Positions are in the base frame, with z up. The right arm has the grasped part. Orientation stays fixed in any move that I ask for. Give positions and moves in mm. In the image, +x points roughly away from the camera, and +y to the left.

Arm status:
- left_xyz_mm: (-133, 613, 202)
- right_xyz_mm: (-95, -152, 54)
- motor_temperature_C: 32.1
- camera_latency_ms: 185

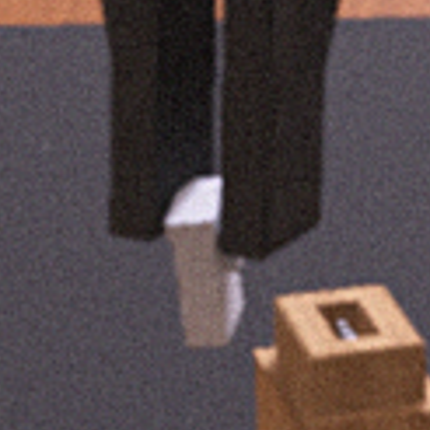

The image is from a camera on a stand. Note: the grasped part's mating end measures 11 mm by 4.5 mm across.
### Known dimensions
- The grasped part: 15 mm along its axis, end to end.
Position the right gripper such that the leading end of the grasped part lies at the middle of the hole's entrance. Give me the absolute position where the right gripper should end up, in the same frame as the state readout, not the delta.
(-92, -166, 53)
